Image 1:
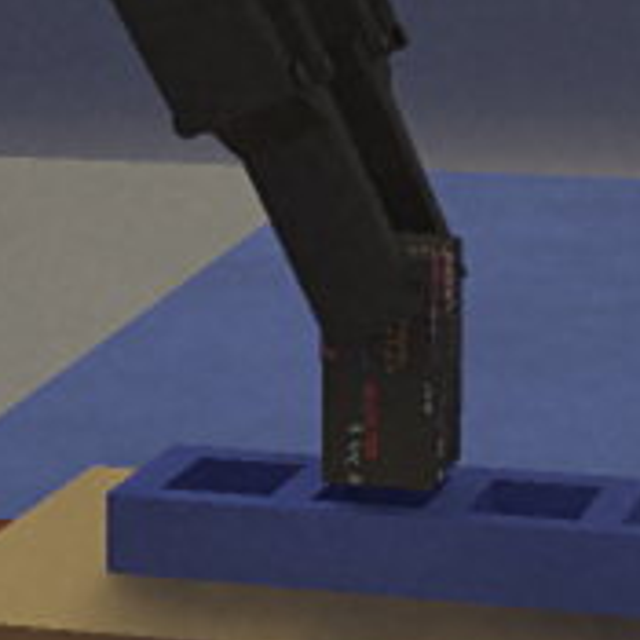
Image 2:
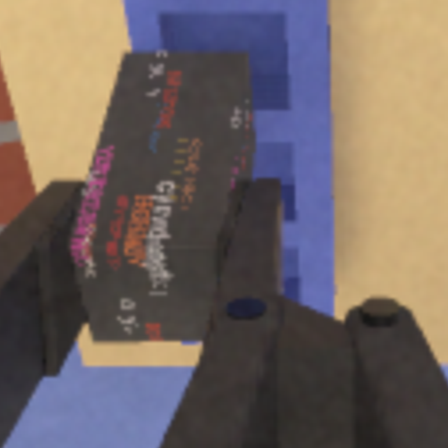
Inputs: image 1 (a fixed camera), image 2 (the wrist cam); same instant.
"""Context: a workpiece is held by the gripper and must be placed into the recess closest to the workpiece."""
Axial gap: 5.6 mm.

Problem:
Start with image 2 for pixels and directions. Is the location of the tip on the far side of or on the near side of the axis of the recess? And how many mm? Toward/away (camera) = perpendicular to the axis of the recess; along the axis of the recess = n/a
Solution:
Far side, 5 mm
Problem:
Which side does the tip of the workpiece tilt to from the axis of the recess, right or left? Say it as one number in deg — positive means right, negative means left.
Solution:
0
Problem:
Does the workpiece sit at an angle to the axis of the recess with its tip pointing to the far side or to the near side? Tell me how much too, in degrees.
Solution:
0°
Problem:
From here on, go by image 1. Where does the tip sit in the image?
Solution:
(392,471)
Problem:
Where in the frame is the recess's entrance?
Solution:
(383,487)
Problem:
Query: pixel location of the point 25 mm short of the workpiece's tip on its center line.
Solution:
(392,352)
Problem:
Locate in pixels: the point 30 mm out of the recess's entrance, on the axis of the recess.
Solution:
(383,346)
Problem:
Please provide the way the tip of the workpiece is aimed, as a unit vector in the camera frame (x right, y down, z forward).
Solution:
[-0.02, 0.99, 0.17]
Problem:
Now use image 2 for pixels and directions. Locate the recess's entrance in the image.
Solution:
(226,63)
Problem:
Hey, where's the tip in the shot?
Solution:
(192,97)
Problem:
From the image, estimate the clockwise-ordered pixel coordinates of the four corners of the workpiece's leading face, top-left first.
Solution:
(127,51), (246,51), (253,139), (142,139)
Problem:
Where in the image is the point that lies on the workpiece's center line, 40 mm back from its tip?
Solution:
(161,259)
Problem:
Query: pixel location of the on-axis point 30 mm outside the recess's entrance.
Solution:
(209,173)
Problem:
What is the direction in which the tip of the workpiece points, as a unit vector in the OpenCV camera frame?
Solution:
[-0.01, -0.60, 0.80]
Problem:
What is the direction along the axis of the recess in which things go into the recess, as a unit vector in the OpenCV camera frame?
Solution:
[-0.01, -0.60, 0.80]
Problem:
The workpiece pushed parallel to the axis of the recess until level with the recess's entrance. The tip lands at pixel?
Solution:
(196,78)
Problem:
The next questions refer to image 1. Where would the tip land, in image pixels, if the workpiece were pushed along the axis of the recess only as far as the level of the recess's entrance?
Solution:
(392,497)
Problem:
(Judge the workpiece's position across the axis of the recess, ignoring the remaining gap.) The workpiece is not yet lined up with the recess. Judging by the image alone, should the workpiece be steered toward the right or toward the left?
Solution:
Toward the left
